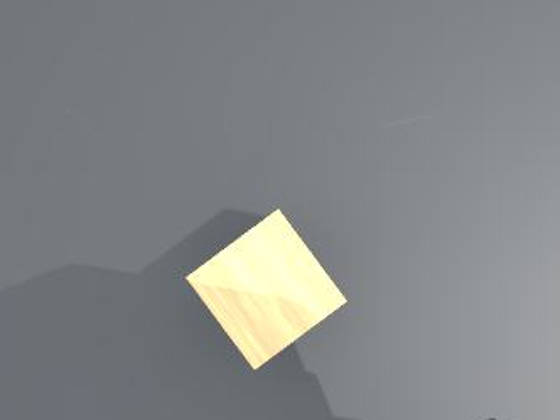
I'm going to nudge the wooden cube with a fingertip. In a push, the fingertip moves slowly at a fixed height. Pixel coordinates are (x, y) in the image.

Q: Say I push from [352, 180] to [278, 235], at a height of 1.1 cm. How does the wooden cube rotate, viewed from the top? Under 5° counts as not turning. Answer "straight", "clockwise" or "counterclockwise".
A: counterclockwise
